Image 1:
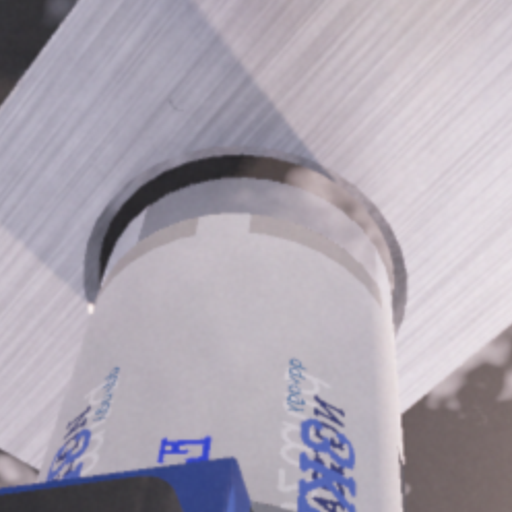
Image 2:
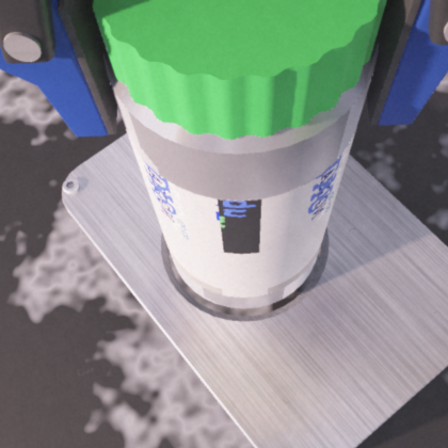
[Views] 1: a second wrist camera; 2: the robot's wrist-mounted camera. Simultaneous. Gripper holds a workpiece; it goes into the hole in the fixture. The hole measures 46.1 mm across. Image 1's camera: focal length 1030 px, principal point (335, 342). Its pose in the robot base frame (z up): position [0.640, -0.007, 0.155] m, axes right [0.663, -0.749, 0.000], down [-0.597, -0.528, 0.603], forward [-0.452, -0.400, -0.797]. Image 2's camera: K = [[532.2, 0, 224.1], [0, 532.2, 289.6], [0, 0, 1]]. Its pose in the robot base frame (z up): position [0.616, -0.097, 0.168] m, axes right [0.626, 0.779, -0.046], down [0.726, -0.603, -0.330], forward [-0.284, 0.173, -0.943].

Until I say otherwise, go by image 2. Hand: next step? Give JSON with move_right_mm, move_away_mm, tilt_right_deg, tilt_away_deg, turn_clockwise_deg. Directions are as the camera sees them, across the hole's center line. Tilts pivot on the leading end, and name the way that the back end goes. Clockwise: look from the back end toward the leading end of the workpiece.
{"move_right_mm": 0.0, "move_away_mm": 0.6, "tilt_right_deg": 0, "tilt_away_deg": 0, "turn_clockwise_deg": 0}
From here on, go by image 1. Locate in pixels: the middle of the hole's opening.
(246, 293)
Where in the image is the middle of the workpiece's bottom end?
(249, 297)
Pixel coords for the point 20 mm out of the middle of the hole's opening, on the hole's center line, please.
(236, 374)
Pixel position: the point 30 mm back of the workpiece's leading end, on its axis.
(233, 428)
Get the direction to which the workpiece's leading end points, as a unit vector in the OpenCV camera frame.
[0.00, -0.60, 0.80]
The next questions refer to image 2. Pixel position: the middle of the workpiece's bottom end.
(244, 240)
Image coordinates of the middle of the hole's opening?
(244, 240)
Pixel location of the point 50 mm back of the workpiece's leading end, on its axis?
(241, 139)
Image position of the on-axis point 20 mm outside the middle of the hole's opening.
(243, 209)
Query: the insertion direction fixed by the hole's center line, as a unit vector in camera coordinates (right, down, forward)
[0.05, 0.33, 0.94]
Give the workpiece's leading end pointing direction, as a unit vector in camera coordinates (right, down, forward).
[0.04, 0.33, 0.94]
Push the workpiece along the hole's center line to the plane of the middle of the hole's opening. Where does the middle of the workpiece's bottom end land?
(244, 242)
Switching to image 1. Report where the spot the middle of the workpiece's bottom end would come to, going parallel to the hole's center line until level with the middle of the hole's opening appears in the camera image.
(249, 292)
